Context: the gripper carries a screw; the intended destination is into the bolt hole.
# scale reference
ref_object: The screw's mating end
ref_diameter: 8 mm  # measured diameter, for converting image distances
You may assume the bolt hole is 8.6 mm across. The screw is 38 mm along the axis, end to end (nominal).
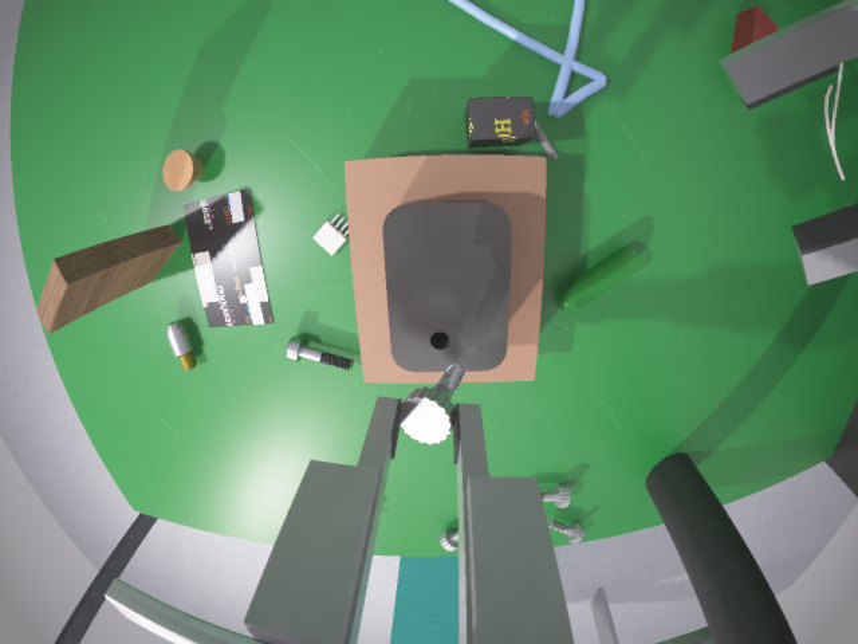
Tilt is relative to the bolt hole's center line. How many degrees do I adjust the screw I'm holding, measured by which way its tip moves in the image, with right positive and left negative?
-19°

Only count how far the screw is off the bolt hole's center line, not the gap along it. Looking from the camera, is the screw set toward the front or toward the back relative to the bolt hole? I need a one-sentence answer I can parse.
It is set toward the back.

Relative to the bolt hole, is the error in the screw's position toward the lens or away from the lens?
Away from the lens

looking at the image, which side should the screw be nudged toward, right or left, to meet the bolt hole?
left

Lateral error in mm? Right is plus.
7.1 mm

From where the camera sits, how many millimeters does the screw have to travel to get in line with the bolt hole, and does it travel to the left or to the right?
7.1 mm, to the left
